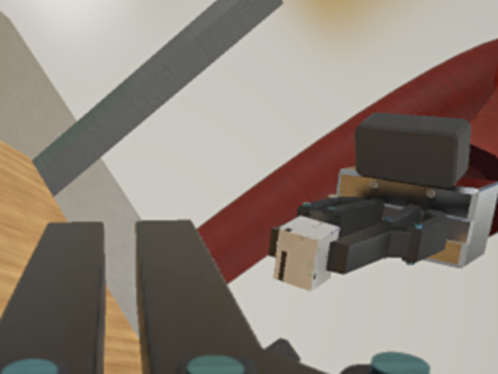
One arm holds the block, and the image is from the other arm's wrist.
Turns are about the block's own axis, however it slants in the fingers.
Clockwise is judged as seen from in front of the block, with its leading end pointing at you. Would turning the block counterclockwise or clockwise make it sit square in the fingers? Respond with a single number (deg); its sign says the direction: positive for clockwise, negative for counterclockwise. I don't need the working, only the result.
-5
